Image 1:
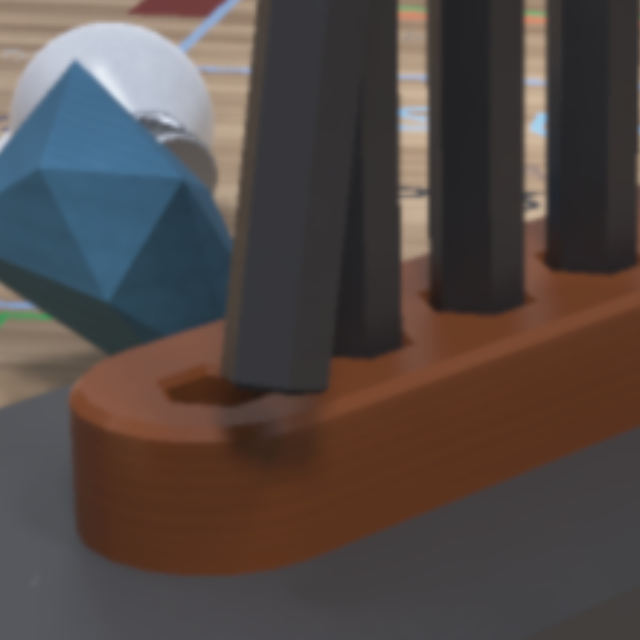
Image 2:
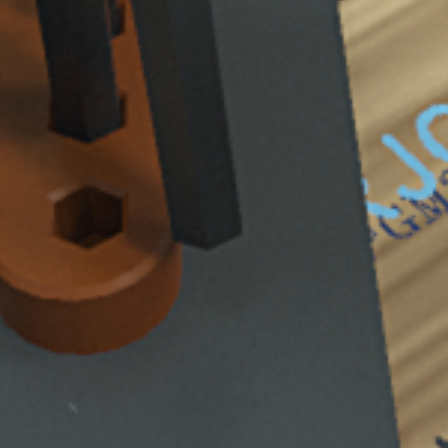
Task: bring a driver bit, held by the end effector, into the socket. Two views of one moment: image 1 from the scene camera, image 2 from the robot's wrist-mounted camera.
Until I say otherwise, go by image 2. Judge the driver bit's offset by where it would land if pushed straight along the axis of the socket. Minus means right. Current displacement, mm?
-13.3 mm
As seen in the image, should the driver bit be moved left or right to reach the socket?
Left
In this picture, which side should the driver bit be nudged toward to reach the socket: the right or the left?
It should be nudged toward the left.
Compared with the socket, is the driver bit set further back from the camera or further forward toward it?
Further forward
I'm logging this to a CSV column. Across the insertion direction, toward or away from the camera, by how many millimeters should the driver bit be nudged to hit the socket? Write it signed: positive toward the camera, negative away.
-7.7
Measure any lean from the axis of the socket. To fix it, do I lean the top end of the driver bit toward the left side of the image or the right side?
Right side
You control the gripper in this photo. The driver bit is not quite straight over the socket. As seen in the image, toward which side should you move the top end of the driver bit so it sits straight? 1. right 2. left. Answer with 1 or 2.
1
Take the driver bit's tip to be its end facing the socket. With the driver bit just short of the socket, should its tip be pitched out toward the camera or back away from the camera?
Back away from the camera
